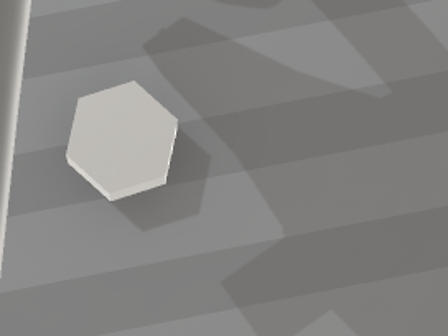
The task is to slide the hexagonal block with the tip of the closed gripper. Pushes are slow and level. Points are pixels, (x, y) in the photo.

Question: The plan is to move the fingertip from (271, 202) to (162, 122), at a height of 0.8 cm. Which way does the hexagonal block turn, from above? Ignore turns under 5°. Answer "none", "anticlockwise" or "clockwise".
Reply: anticlockwise
